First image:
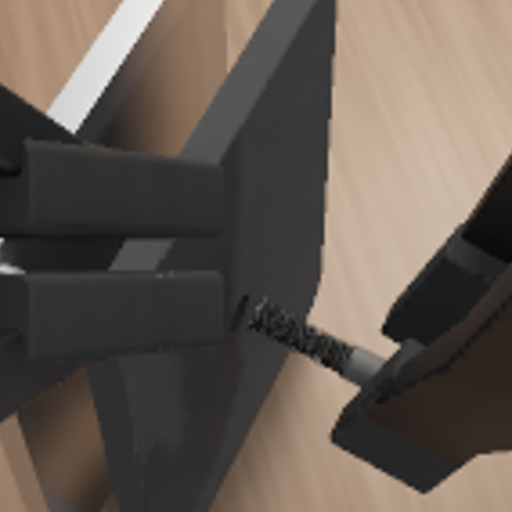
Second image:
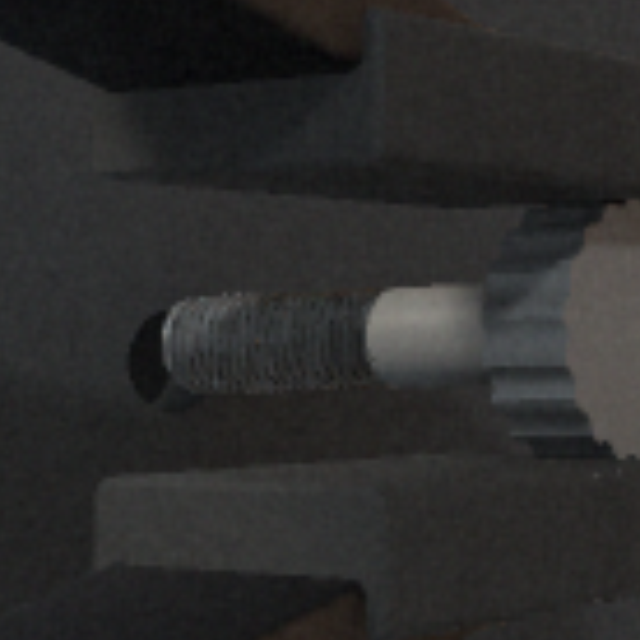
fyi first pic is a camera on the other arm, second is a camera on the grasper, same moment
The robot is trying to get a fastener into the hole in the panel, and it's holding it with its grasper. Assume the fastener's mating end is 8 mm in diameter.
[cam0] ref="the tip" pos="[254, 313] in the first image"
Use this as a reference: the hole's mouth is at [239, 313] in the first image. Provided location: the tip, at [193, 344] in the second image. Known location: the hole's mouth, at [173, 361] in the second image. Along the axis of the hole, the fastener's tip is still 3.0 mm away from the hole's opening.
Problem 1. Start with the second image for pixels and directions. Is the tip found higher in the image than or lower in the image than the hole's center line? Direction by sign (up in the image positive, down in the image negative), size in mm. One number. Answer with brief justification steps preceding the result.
Tip at [193, 344], hole at [173, 361]
Gap along the axis ≈ 3.0 mm
Pushed straight in, it lands at [174, 344]
Its miss has a component of 16.6 px up in the image
Scale that way ≈ 11.95 px/mm
Offset = 16.6 / 11.95 = 1.4 mm
=> 1.4
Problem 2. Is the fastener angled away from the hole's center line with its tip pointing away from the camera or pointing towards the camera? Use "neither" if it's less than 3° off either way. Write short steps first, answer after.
Tip at [193, 344]
30 mm back along its center line: [482, 335]
If it were straight, that would be at [411, 343]
The difference has a component of 78.6 px away from the camera
At about 10.65 px/mm, that's 78.6 / 10.65 = 7.4 mm
Its tail end leans asin(7.4 / 30) = 14° that way, so its tip points towards the camera
=> Towards
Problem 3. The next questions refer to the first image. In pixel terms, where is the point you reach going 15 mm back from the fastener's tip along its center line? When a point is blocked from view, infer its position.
[318, 345]
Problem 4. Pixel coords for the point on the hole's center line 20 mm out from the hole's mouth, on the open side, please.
[327, 347]
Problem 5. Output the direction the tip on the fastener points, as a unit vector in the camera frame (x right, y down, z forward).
[-0.89, -0.45, 0.08]
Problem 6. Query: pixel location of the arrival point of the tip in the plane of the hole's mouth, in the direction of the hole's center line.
[242, 308]
